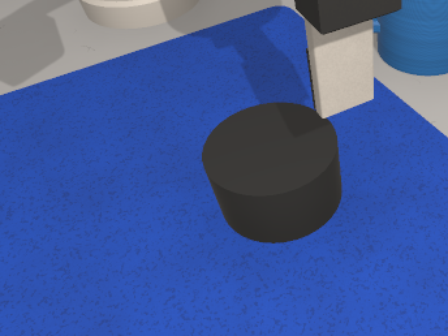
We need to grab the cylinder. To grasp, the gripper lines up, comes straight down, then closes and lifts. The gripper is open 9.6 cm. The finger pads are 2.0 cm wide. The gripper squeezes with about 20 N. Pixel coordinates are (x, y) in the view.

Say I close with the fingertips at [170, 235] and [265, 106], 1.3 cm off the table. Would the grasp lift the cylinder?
No
